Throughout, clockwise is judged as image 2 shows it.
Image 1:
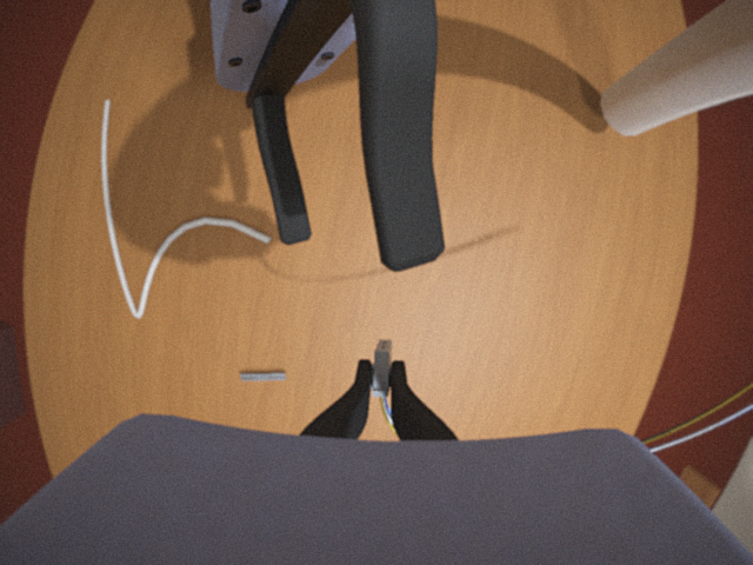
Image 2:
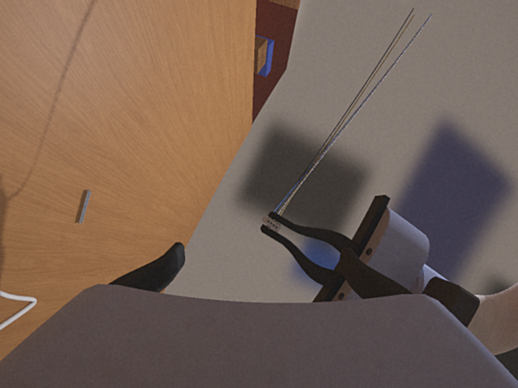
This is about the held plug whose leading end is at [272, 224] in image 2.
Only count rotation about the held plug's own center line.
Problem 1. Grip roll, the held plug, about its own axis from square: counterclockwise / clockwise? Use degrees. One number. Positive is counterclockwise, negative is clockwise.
-6
